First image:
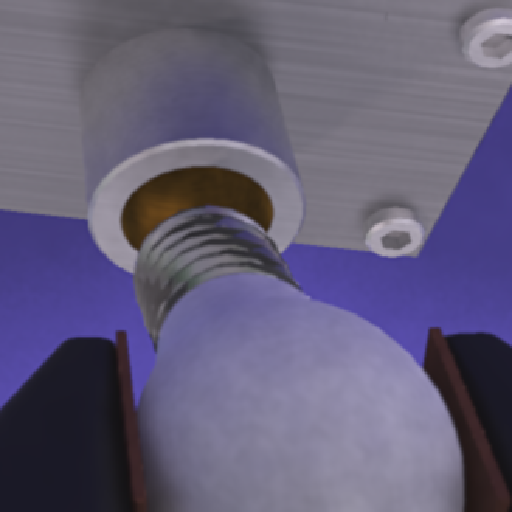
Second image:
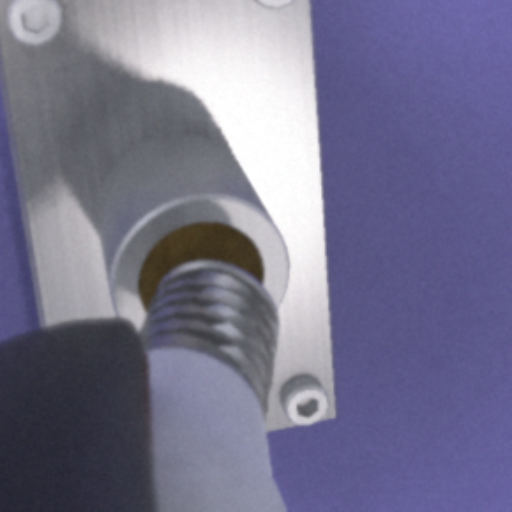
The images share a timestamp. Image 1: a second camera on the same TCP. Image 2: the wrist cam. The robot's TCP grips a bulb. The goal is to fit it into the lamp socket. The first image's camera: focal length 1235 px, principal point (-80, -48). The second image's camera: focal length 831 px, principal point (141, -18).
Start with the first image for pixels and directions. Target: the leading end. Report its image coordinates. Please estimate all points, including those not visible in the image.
(205, 271)

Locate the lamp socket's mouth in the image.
(196, 218)

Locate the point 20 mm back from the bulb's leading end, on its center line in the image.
(260, 391)

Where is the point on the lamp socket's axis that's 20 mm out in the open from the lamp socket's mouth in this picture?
(228, 400)

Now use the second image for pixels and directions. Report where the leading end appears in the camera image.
(216, 313)

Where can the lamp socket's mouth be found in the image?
(201, 280)

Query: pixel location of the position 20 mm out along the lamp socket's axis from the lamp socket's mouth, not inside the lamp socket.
(248, 408)

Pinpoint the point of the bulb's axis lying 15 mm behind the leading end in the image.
(185, 421)

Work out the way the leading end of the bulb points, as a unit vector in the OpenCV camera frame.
[0.27, -0.29, 0.92]

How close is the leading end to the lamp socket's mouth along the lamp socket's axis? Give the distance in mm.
6.2 mm

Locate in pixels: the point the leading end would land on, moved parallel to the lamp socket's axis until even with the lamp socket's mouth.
(204, 279)

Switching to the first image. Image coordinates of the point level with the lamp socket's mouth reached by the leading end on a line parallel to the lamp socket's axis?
(196, 220)

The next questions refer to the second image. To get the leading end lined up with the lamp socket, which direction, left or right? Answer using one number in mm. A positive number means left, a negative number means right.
0.3

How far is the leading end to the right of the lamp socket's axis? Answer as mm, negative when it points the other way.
0.3

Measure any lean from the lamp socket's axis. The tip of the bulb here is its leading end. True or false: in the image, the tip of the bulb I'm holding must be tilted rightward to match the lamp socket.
False

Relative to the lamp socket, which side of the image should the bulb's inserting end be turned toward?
Left
